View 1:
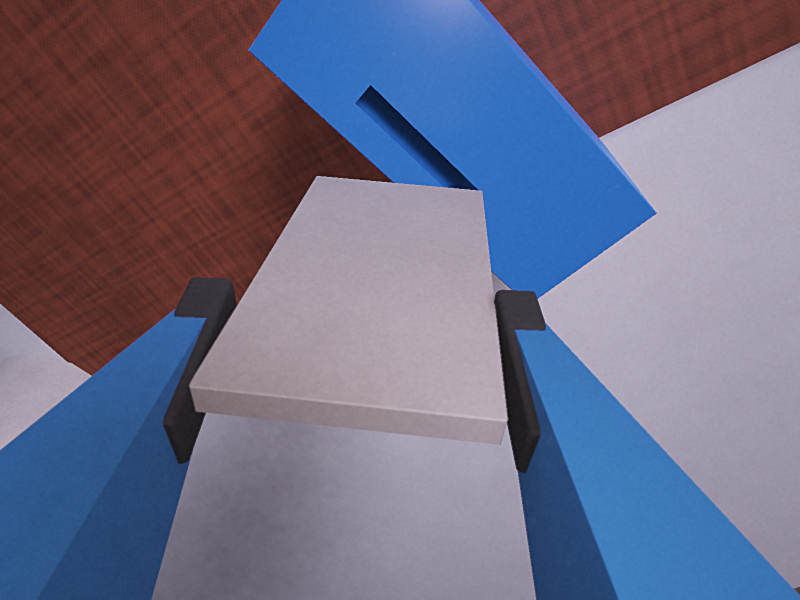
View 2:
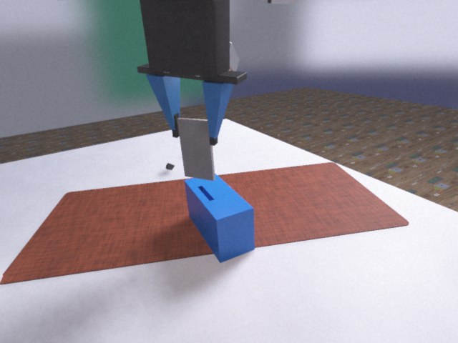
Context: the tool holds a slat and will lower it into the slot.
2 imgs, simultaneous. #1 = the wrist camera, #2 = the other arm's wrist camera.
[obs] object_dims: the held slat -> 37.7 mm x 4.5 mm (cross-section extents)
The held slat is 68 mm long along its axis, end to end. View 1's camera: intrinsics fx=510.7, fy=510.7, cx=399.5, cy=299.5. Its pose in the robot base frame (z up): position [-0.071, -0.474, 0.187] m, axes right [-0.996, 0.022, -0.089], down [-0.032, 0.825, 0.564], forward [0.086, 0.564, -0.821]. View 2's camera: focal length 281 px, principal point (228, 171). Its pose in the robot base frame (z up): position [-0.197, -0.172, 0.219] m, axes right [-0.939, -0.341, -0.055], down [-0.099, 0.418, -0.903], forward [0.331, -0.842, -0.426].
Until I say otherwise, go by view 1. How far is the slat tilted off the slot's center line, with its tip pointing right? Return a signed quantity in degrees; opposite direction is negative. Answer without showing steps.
0

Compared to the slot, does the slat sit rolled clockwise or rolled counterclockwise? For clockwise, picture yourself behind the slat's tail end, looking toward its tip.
Counterclockwise

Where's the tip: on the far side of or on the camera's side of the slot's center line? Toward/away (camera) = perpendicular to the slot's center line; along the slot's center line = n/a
Far side

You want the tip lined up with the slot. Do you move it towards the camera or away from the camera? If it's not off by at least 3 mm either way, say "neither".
Towards
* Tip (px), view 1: (398, 192)
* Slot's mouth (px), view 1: (420, 149)
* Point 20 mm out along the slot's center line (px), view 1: (415, 177)
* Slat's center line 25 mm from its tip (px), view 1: (386, 243)
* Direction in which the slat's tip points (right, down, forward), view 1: [0.09, -0.56, 0.82]
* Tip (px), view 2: (199, 178)
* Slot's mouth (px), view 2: (205, 192)
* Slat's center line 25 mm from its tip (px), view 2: (197, 157)
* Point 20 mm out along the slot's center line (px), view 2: (204, 177)
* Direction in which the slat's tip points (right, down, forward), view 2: [0.06, 0.90, 0.43]
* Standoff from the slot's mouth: 20.9 mm
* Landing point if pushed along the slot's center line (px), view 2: (201, 193)
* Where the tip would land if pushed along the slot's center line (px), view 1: (405, 161)
